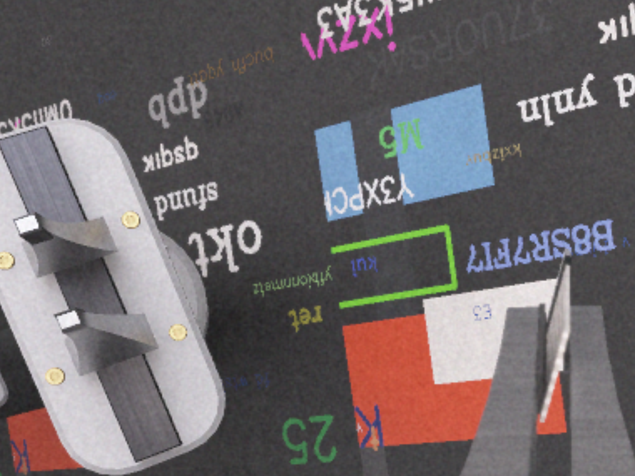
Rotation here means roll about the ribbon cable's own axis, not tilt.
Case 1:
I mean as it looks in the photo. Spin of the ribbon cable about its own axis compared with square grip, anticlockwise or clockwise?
clockwise
